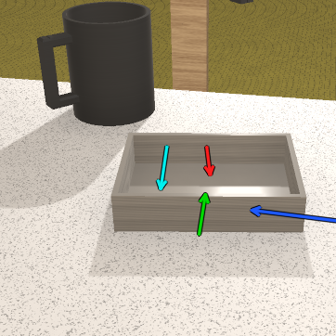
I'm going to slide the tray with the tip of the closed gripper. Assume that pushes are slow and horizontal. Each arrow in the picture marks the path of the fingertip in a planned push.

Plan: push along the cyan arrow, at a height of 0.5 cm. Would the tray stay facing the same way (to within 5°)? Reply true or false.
false
